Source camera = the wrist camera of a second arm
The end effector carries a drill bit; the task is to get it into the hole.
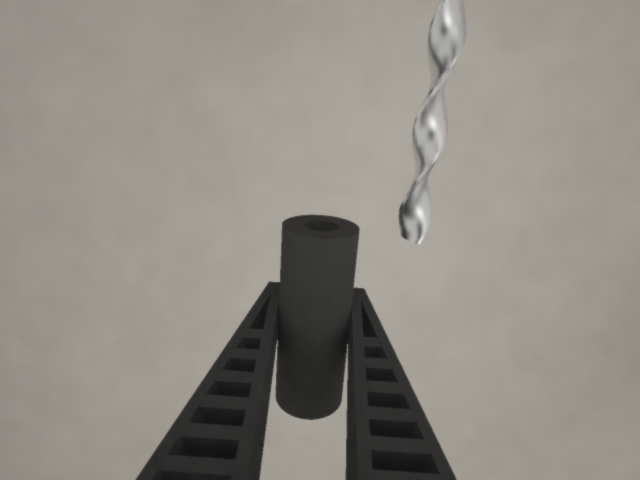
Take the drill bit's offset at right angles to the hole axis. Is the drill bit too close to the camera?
Yes.
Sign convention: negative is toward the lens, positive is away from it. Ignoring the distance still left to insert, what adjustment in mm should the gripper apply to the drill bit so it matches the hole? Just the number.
3
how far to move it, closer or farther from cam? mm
farther, 3 mm
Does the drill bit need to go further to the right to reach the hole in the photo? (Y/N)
N
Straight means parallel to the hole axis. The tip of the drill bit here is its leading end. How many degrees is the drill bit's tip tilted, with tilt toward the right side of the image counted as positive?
-1.7°
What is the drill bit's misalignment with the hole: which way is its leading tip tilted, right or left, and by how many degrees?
Left, 1.7 degrees
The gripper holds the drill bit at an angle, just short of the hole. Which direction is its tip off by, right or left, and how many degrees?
Left, 1.7 degrees
